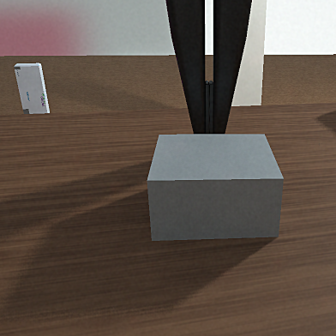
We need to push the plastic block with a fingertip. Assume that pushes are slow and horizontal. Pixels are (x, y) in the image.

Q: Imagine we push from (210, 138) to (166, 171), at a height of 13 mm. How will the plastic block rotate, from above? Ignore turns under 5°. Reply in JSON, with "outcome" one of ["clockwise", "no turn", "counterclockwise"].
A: {"outcome": "counterclockwise"}
